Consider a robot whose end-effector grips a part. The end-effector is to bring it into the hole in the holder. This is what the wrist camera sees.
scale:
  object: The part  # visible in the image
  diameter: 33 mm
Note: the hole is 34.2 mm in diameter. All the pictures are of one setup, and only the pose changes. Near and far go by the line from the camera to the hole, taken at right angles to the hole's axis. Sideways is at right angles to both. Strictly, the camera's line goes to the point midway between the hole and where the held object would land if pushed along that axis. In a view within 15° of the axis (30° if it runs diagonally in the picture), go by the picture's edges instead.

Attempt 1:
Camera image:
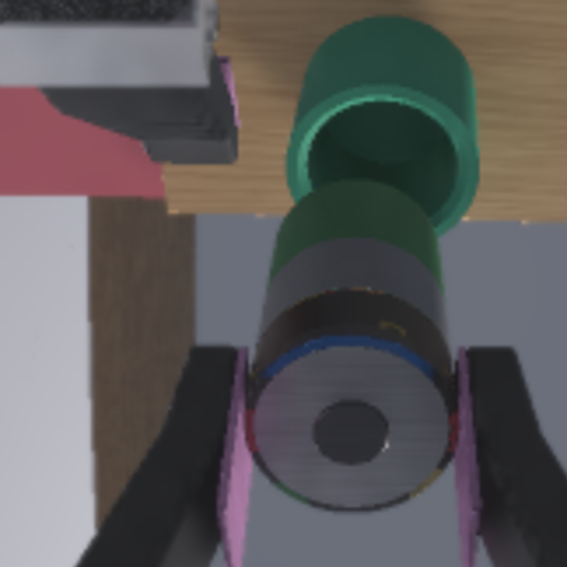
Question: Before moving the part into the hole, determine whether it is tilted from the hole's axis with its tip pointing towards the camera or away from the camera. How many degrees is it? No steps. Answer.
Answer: 10° away

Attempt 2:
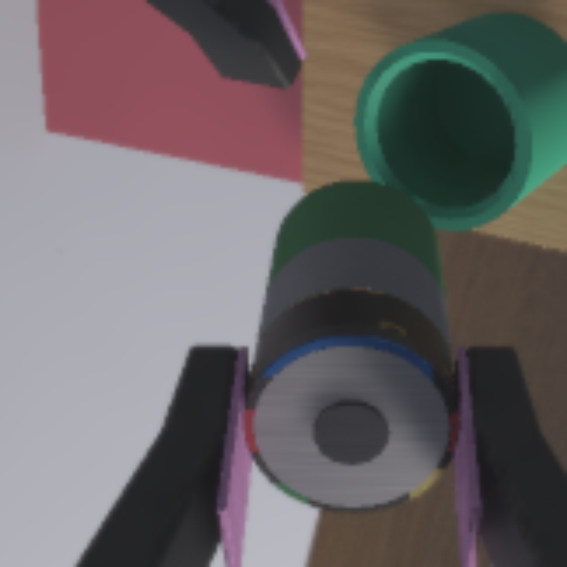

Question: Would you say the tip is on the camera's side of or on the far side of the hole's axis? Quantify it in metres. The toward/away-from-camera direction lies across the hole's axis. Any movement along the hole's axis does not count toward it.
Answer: 0.010 m to the far side

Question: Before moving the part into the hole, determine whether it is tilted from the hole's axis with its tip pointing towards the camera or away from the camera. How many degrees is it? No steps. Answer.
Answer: 23° away

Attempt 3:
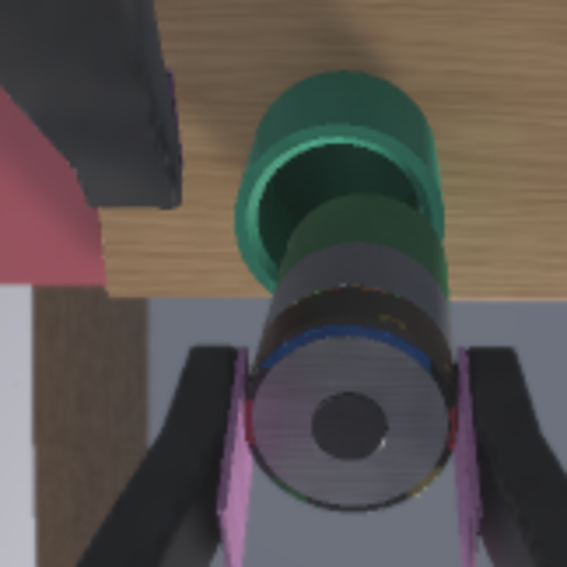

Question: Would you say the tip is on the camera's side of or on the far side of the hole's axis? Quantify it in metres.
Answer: 0.006 m to the far side

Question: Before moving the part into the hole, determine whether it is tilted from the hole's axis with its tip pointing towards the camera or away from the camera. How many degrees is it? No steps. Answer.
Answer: 4° away

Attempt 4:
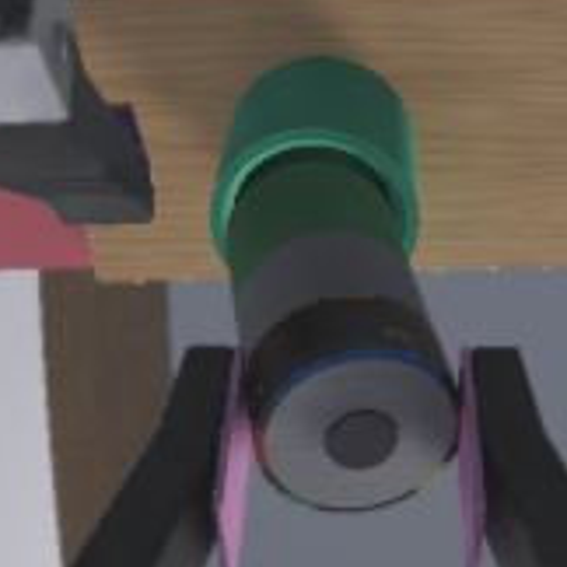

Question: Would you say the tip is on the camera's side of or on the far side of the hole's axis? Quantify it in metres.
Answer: 0.003 m to the camera's side

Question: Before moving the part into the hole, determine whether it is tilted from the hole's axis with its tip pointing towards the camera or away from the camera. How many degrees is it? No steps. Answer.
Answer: 1° away

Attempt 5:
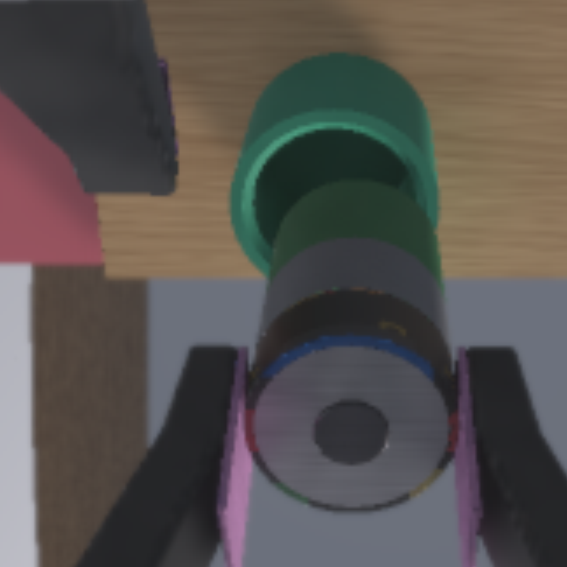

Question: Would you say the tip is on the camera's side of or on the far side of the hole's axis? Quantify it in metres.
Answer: 0.005 m to the far side

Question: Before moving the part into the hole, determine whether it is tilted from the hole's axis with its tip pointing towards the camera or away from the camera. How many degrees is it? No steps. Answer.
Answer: 2° away

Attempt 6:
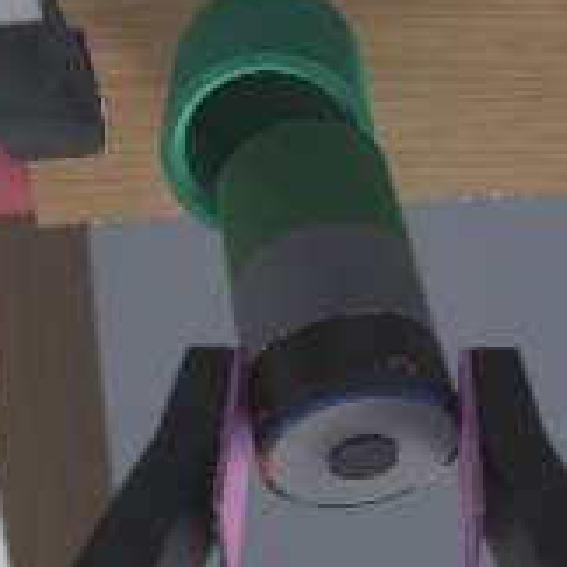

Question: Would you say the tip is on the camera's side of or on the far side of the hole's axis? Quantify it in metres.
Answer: 0.001 m to the camera's side

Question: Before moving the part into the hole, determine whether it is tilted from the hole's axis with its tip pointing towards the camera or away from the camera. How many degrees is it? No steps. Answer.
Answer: 13° towards

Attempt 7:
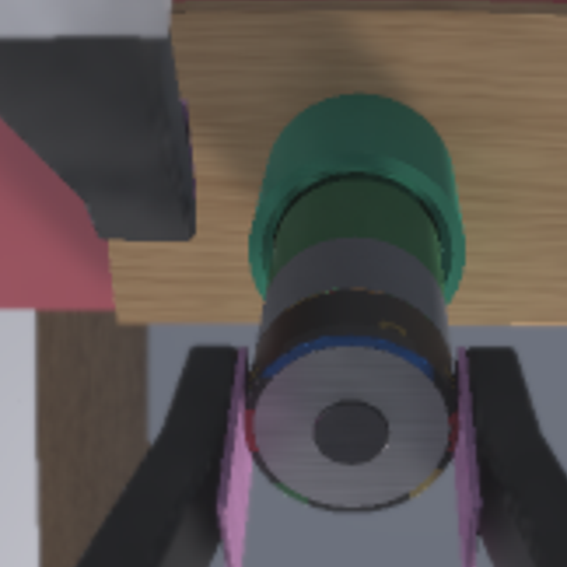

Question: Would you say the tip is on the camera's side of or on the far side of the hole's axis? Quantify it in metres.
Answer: 0.000 m

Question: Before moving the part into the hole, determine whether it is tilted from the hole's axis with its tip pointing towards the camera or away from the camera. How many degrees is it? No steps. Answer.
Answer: 0°

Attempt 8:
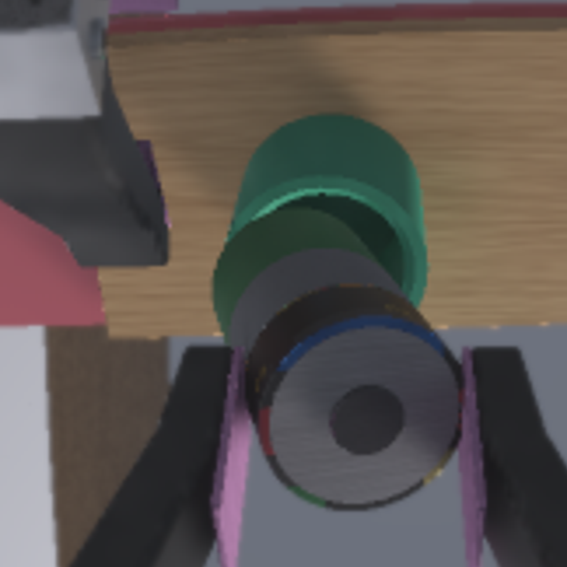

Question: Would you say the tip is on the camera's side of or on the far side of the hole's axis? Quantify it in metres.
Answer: 0.002 m to the camera's side

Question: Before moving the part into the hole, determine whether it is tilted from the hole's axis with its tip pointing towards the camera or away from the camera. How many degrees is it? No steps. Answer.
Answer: 10° away
